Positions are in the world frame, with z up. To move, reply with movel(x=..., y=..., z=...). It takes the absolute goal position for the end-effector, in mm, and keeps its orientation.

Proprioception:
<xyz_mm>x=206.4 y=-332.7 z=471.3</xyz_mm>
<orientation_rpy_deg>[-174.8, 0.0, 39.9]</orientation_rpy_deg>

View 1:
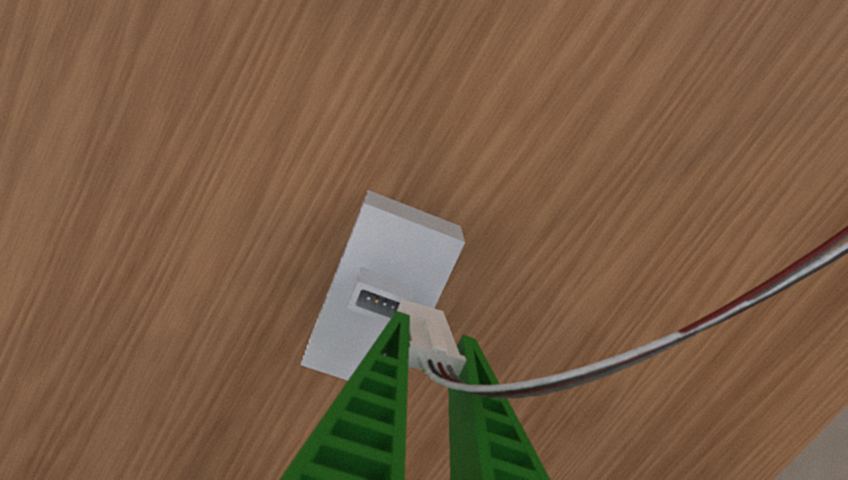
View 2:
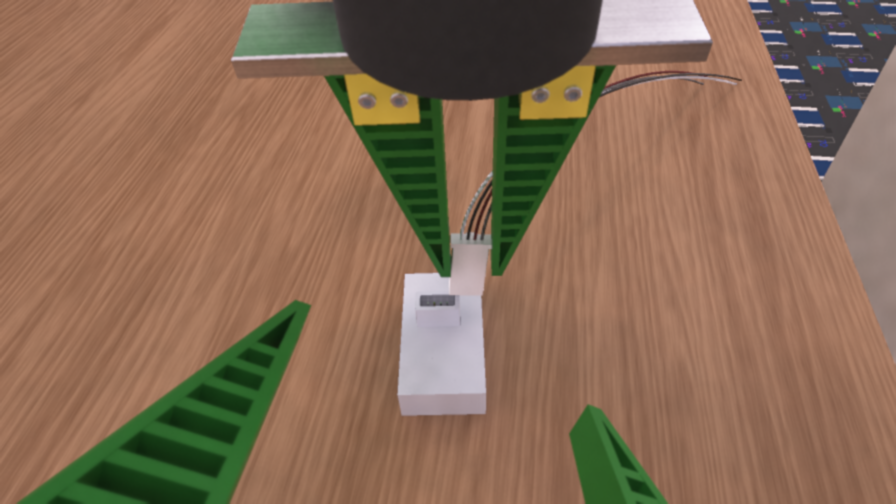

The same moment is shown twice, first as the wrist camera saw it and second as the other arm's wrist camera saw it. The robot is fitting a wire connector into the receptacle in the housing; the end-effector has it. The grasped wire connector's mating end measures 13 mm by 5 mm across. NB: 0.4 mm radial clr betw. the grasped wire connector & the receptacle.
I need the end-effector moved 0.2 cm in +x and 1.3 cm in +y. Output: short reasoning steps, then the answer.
Now at x=206.4 y=-332.7 z=471.3
Move by x=2.0 y=13.0 z=0.0
x: 206.4 + 2.0 = 208.4
y: -332.7 + 13.0 = -319.7
z: 471.3 + 0.0 = 471.3
Answer: movel(x=208.4, y=-319.7, z=471.3)

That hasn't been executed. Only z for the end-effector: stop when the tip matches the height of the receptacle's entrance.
movel(x=206.4, y=-332.7, z=469.6)

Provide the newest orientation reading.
[-174.8, 0.0, 39.9]
